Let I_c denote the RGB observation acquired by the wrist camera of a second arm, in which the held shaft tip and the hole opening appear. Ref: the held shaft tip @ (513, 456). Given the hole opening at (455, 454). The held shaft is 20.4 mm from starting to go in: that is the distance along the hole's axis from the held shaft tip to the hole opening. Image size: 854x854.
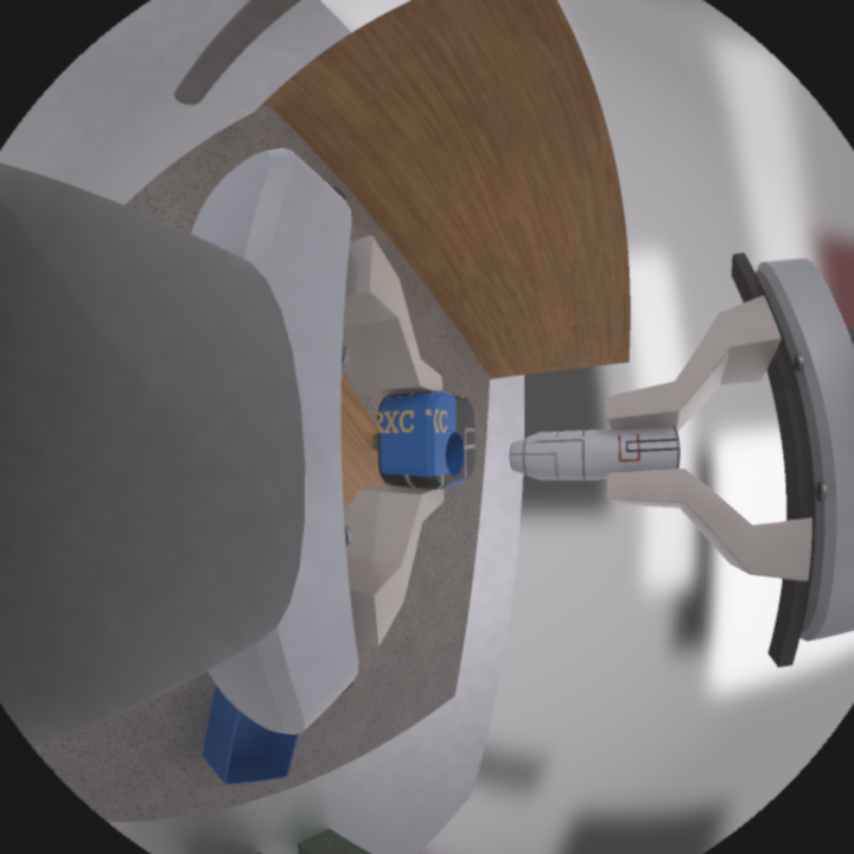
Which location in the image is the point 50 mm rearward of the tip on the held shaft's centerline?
(666, 451)
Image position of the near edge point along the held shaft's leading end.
(509, 456)
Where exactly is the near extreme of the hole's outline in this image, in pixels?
(445, 453)
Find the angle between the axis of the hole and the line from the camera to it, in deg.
65°
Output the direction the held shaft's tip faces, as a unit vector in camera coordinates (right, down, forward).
[-0.85, 0.05, 0.53]
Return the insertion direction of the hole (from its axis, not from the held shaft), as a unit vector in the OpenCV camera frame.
[-0.86, 0.02, 0.50]
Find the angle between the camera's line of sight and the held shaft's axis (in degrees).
73°
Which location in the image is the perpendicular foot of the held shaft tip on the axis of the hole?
(512, 454)
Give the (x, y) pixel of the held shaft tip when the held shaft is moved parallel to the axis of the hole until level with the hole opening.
(458, 455)
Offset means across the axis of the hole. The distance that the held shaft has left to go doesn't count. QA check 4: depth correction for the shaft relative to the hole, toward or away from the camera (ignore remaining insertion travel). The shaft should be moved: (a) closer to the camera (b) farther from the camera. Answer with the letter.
a
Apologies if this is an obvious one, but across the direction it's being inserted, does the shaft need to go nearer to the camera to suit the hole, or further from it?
nearer
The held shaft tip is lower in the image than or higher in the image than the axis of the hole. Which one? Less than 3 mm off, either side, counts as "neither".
neither
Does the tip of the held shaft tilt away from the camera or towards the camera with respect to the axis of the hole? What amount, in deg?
away, 2°
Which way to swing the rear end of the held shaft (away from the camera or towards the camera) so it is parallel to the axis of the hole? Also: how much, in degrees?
away, 2°
